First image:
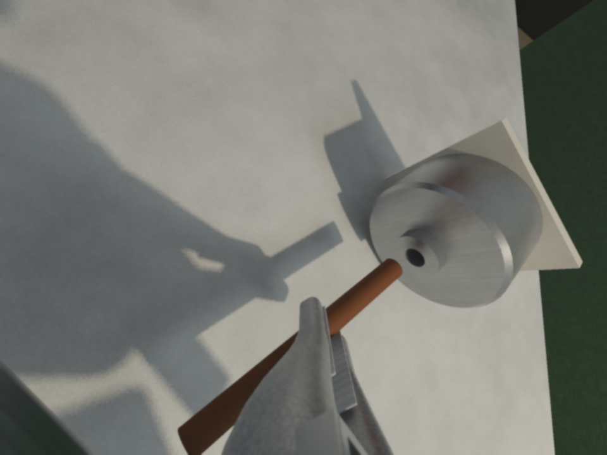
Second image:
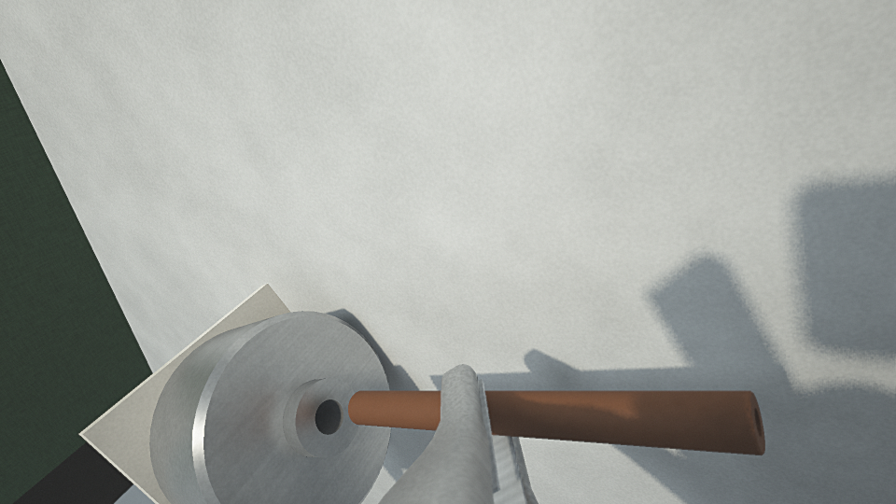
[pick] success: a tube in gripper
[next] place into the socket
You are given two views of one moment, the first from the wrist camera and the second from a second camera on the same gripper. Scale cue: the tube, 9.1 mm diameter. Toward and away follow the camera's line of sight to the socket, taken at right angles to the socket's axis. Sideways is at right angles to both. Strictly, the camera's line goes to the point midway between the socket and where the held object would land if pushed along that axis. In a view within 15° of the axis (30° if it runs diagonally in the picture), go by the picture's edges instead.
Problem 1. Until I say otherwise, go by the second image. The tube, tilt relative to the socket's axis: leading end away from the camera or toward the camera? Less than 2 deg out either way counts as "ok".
ok
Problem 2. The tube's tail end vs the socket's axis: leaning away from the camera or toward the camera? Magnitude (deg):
1 deg away
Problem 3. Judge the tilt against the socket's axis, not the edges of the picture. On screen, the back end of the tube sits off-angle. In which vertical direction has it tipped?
Down
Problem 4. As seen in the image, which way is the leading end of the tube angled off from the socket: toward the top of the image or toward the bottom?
top
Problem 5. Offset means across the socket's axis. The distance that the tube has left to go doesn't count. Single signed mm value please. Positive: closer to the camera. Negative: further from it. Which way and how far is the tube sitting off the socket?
-4
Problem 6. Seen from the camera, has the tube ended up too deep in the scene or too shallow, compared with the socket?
Too deep
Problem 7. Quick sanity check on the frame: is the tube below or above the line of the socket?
Above
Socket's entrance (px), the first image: (414, 257)
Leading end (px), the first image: (393, 267)
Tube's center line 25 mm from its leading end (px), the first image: (355, 300)
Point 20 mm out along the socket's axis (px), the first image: (387, 284)
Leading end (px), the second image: (361, 407)
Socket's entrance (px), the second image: (329, 416)
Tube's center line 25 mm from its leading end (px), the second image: (426, 409)
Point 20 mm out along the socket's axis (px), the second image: (374, 416)
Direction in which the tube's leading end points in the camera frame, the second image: [-0.75, 0.19, 0.63]
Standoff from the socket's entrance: 9 mm
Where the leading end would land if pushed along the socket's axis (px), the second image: (341, 408)
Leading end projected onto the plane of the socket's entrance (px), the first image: (405, 256)
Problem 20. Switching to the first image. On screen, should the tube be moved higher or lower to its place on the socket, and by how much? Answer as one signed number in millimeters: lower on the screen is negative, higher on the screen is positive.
-3 mm
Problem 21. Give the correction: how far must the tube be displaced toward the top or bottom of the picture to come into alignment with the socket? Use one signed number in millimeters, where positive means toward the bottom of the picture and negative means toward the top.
+3 mm
